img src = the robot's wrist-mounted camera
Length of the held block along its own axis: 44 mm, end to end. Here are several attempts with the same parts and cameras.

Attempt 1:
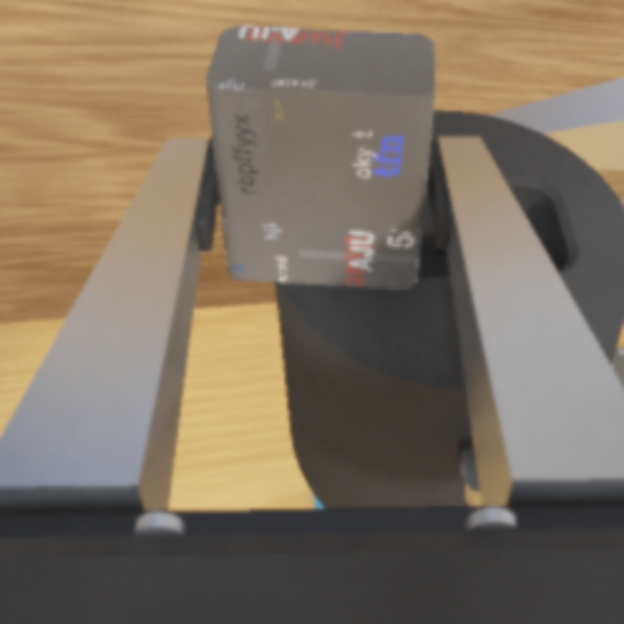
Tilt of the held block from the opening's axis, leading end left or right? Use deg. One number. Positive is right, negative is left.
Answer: -1
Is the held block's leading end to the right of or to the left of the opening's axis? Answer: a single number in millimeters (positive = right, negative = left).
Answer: -26.3
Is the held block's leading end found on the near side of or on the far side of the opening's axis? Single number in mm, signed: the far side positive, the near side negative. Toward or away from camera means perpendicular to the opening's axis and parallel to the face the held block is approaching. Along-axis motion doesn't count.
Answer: -11.1
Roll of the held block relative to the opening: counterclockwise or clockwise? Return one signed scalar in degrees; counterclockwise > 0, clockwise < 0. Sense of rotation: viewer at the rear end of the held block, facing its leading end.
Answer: -5
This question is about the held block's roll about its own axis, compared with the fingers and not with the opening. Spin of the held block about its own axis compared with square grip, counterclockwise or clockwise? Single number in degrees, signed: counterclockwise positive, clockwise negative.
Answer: -5
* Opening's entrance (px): (459, 224)
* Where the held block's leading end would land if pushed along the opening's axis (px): (324, 260)
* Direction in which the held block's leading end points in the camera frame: [-0.01, 0.80, 0.60]

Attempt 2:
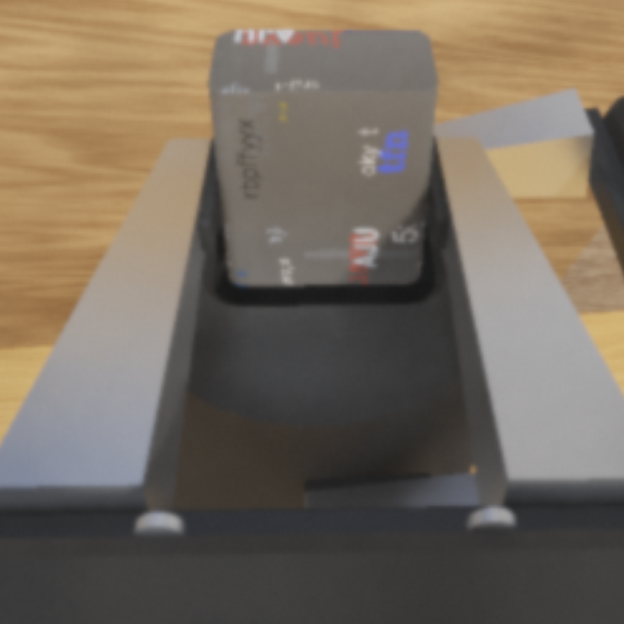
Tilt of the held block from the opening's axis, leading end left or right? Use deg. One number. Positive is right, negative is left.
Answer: 0
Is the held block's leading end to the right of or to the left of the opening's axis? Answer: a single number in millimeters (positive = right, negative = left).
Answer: 0.0
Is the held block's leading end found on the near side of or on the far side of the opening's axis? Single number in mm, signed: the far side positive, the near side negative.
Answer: 0.0
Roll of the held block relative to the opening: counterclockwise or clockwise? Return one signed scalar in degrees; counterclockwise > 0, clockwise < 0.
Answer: 0
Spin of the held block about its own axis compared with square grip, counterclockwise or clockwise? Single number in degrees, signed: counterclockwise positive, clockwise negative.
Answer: 0
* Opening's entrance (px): (324, 249)
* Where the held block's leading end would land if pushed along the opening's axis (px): (324, 249)
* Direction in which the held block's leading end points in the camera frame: [-0.01, 0.80, 0.60]

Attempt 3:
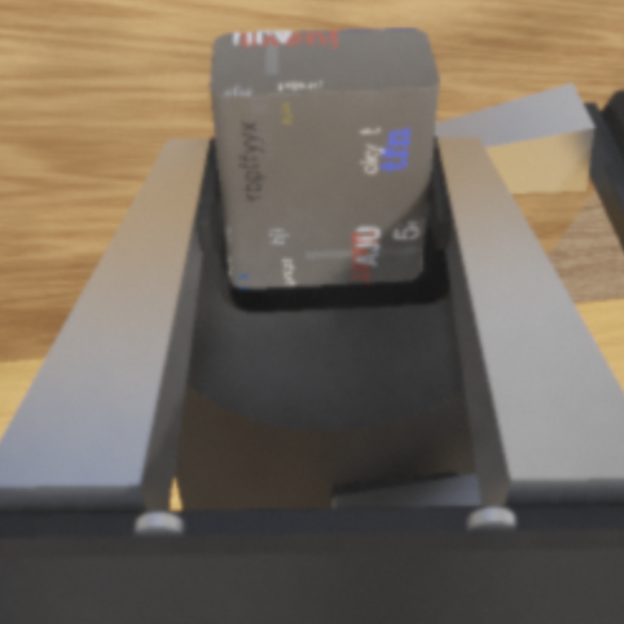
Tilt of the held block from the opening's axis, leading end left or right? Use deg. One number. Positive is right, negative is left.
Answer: 0
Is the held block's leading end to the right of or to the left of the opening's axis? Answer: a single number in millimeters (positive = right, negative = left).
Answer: -2.7
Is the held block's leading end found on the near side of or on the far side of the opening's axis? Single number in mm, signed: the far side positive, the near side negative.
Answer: 0.7
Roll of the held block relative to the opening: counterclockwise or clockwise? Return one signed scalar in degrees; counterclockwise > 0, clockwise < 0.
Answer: 0
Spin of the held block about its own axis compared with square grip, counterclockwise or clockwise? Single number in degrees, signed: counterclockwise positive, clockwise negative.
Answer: 3
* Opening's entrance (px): (338, 252)
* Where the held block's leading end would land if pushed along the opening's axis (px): (324, 249)
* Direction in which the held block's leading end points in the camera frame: [-0.01, 0.80, 0.60]

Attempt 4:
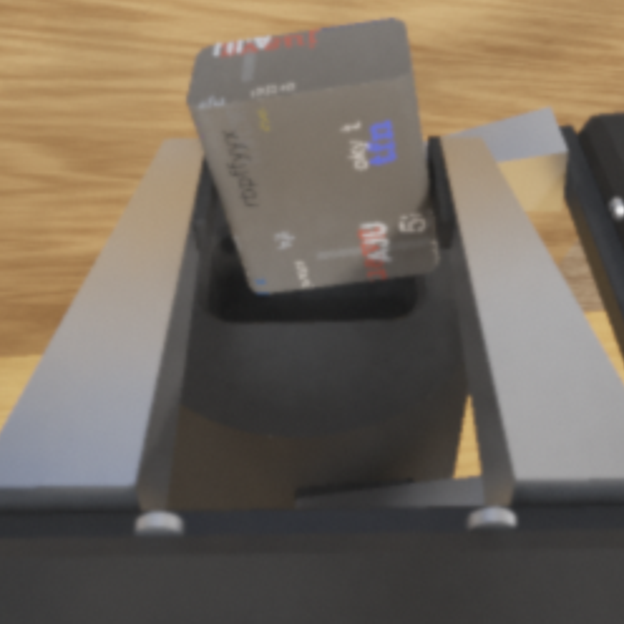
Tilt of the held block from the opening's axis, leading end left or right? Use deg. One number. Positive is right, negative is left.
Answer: 10
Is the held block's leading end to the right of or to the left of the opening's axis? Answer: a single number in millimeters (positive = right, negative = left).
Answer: 6.1
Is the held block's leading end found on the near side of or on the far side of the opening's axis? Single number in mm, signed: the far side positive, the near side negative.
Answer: -4.0
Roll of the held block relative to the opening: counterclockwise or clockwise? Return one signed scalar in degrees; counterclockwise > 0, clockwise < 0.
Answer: -1
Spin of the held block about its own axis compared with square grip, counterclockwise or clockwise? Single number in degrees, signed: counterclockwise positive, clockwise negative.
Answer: 0
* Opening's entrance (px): (312, 268)
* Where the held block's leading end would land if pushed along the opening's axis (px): (342, 283)
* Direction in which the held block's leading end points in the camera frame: [0.17, 0.79, 0.59]
